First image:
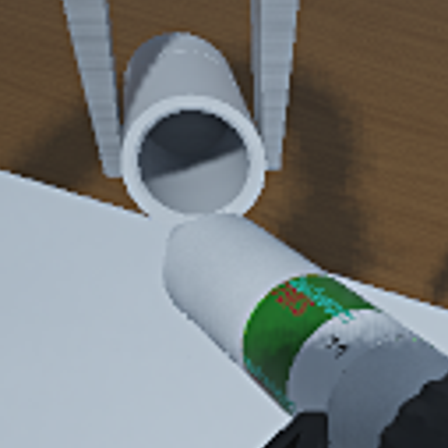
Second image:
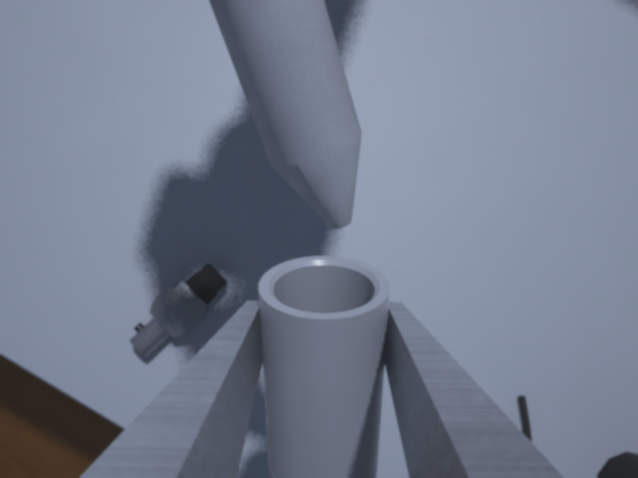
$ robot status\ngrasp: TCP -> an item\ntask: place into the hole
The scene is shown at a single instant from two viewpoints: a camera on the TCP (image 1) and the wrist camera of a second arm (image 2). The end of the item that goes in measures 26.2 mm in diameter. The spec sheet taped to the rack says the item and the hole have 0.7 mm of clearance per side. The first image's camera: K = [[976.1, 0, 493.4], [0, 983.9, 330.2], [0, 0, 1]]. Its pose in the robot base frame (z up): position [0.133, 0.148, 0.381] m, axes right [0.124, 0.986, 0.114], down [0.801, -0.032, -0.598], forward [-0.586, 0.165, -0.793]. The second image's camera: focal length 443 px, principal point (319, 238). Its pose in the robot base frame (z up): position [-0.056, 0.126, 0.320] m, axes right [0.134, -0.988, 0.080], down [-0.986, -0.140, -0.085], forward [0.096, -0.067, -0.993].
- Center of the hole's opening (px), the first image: (195, 165)
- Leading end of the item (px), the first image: (181, 237)
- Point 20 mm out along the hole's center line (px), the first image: (199, 188)
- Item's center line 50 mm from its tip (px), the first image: (266, 306)
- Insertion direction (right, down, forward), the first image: [-0.31, -0.42, 0.85]
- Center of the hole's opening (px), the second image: (324, 283)
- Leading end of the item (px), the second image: (340, 223)
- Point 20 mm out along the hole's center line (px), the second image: (324, 213)
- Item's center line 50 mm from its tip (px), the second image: (282, 47)
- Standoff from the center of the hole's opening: 11.7 mm
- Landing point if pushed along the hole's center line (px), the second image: (340, 259)
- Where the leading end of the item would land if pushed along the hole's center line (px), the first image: (179, 221)
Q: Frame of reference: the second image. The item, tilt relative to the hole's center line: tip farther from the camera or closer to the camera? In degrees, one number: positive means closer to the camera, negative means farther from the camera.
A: -1
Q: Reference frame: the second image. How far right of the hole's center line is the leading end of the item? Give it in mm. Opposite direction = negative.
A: 4.5
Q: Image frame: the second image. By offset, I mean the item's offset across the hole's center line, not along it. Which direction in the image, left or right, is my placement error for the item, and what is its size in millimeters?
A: Right, 4.5 mm
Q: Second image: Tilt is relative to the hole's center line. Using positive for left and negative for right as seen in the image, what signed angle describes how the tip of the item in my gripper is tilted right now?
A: -18°
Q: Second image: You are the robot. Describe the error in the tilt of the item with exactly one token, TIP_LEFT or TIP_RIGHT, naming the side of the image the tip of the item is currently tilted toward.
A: TIP_RIGHT
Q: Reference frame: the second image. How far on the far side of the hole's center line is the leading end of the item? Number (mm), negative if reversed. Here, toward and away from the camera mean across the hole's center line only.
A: 15.0
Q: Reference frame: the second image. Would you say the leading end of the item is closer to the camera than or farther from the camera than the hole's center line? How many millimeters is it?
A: Farther, 15.0 mm
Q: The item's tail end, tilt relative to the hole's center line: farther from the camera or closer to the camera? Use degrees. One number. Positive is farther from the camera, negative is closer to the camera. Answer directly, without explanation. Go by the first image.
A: 1
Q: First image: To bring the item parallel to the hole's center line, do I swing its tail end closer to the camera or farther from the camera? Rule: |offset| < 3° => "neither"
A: neither
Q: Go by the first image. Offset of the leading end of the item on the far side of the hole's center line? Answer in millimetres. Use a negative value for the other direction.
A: 14.5
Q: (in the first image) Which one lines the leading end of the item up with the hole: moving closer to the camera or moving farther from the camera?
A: Closer
